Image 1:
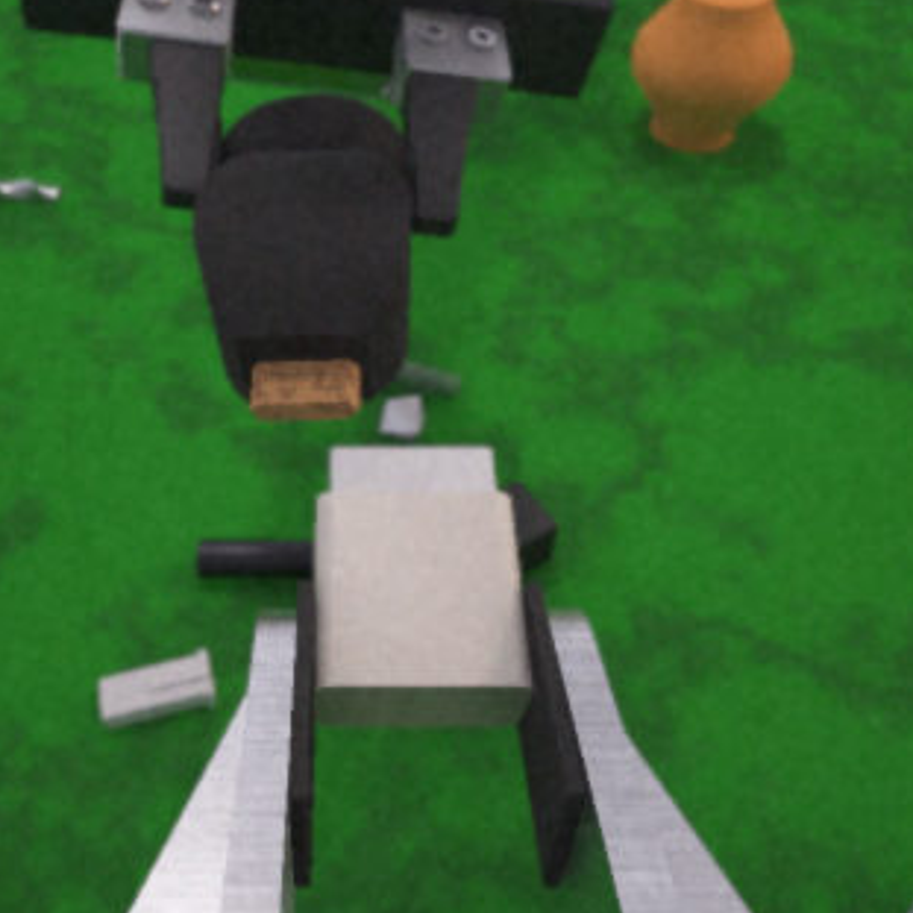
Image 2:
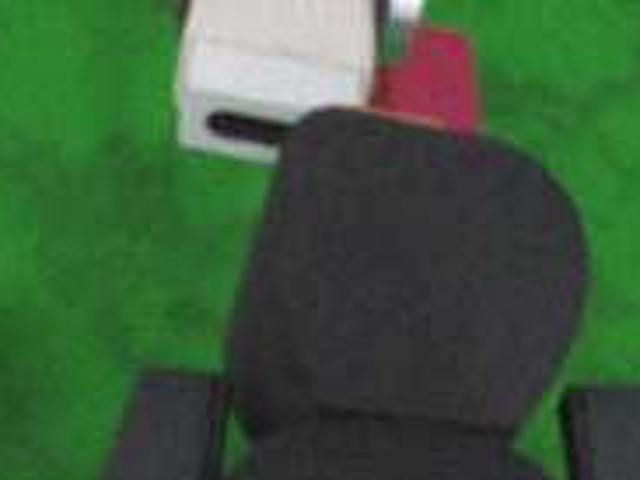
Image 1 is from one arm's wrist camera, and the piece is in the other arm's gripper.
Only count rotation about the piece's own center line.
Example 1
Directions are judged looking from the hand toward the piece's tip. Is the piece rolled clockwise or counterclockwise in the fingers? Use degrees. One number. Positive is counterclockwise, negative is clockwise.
-11
